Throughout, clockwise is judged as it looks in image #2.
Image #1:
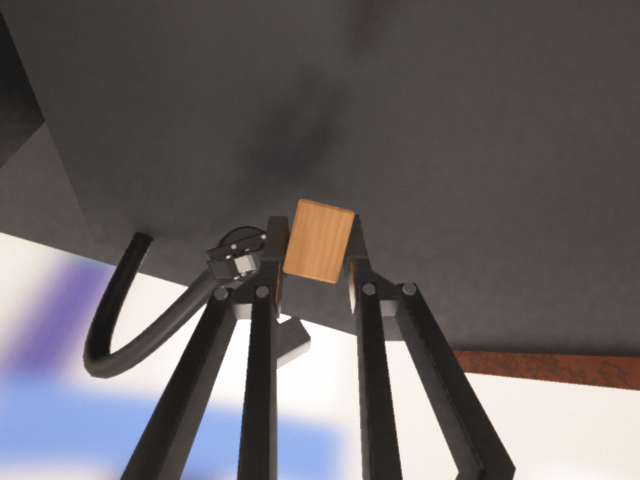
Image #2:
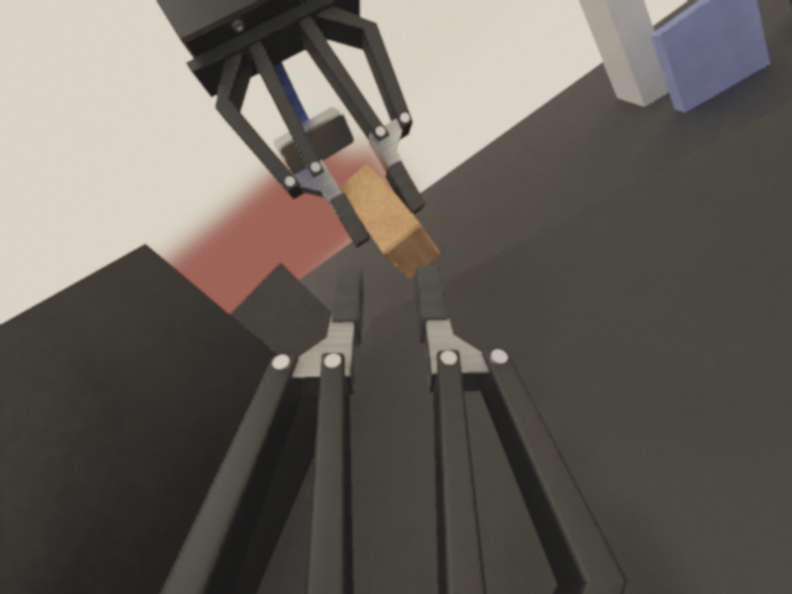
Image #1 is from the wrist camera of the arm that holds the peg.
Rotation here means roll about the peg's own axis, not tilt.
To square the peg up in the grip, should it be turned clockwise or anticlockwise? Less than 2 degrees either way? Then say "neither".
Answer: clockwise
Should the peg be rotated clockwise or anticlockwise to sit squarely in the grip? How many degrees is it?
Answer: clockwise, 15 degrees
